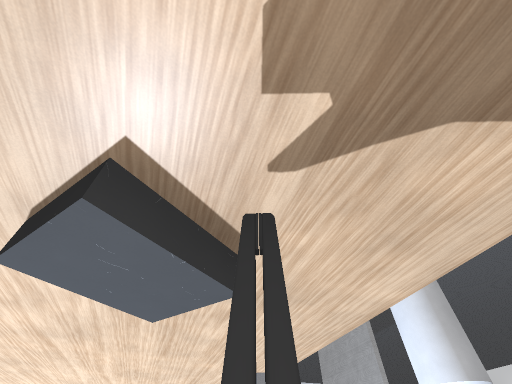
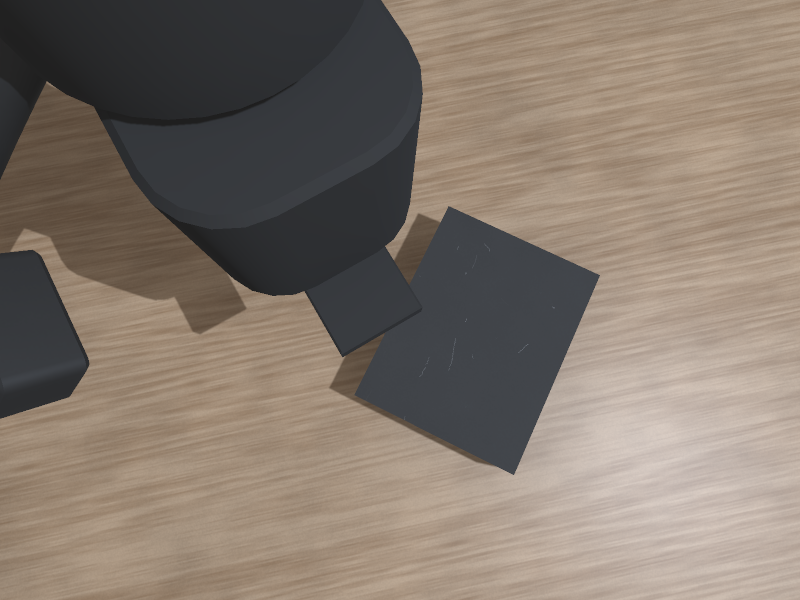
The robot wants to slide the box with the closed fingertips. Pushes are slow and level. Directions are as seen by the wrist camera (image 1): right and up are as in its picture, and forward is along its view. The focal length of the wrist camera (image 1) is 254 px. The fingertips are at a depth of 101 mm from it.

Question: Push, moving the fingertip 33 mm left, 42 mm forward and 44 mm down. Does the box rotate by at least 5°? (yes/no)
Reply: yes
